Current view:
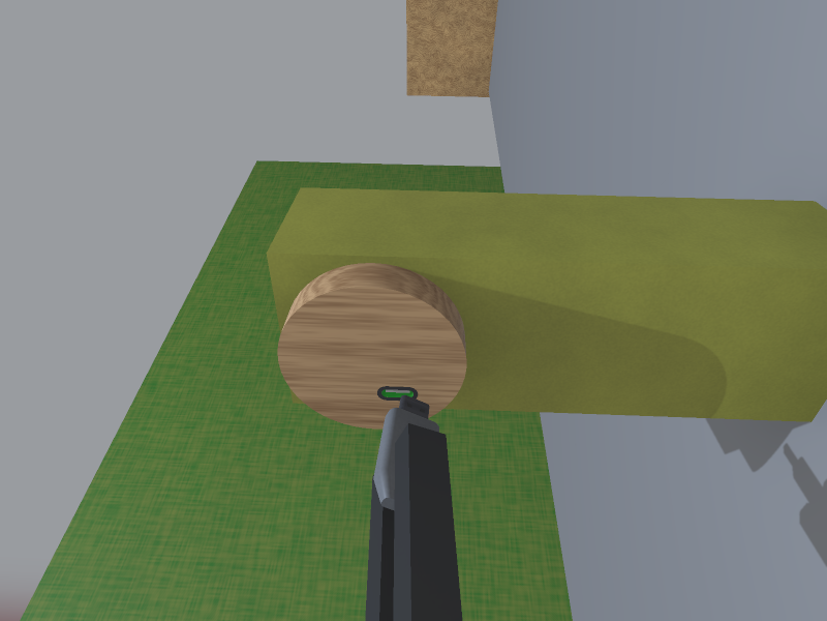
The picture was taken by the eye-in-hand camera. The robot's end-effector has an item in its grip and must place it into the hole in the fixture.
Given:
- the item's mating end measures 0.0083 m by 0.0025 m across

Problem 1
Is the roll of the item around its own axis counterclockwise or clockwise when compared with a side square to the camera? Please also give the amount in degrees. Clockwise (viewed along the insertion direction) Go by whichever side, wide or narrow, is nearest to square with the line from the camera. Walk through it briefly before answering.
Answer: Across its leading end, its midline runs from [401, 396] to [428, 407]
Square to the camera, that would run from [400, 399] to [430, 403]
So it's rolled about 20° clockwise
So: 20 deg clockwise
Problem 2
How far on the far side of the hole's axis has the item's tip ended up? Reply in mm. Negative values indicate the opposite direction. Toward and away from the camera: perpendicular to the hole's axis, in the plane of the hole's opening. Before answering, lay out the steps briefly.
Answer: Leading end at [415, 401], hole at [397, 393]
Gap along the axis ≈ 3.0 mm
Pushed straight in, it lands at [415, 393]
Its miss has a component of 1.2 px closer to the camera
Scale that way ≈ 2.62 px/mm
Offset = 1.2 / 2.62 = 0.5 mm
So: -0.5
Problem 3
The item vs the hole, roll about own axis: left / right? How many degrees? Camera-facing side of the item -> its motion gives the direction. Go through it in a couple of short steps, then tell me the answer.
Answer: Across its leading end, its midline runs from [401, 396] to [428, 407]
Matched to the hole, that would run from [400, 400] to [430, 402]
So it's rolled about 24° right
So: 24 deg right
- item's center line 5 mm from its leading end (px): [413, 415]
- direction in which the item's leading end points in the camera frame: [0.10, -0.59, 0.80]
